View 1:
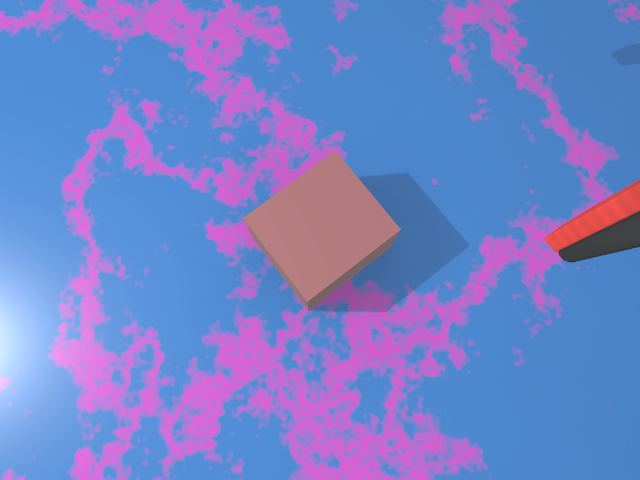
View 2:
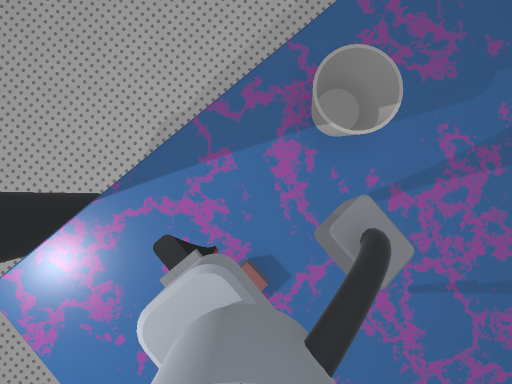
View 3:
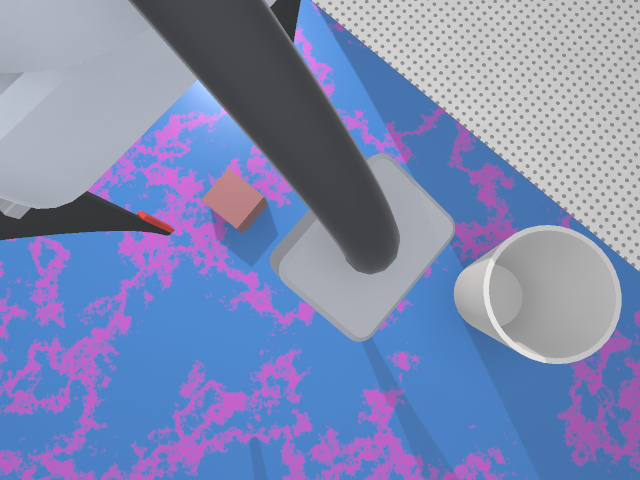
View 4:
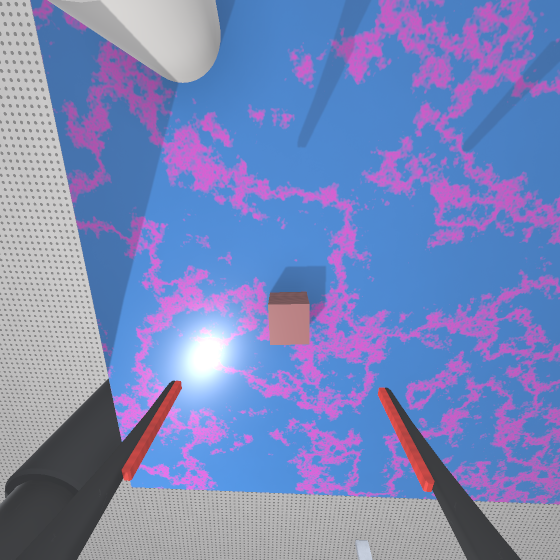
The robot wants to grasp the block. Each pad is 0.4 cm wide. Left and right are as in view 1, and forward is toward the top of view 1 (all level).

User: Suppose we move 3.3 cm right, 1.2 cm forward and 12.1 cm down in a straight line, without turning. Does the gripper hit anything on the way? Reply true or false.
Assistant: true
